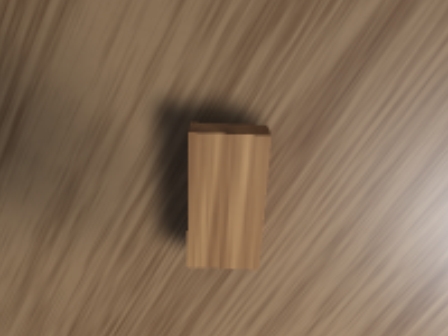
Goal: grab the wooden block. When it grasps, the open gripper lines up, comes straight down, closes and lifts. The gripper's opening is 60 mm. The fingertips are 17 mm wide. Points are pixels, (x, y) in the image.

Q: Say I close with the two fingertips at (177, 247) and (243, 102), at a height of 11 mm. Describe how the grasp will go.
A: A finger hits the wooden block on the way in.
